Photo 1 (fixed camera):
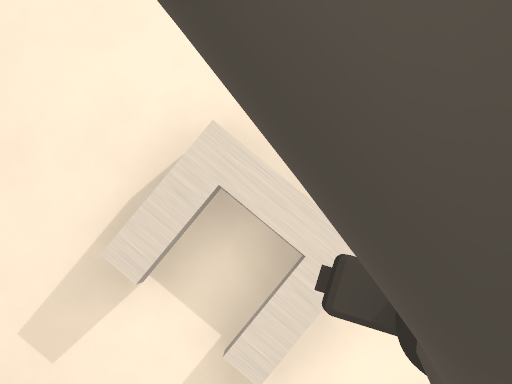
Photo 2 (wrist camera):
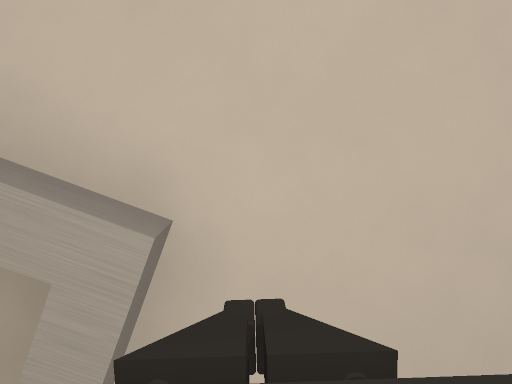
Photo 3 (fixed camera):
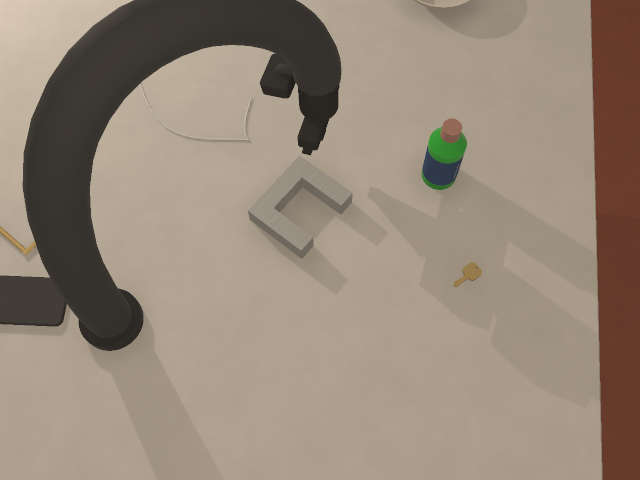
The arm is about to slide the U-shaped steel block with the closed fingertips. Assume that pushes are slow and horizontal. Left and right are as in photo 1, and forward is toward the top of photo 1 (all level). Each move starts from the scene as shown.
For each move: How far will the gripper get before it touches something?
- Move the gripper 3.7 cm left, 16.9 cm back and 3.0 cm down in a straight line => About 14.8 cm
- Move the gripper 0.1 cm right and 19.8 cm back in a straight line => About 16.1 cm
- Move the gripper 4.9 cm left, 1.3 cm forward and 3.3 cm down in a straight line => About 3.8 cm
